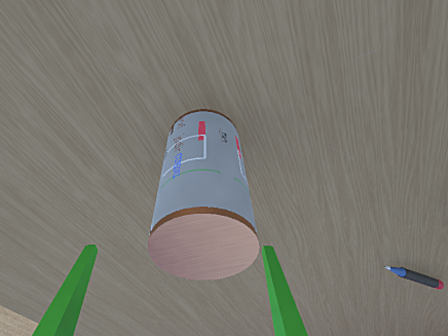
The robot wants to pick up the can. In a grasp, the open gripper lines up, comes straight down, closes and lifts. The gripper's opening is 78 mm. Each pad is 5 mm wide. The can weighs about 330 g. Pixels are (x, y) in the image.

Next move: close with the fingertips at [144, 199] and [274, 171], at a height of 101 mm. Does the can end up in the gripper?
No
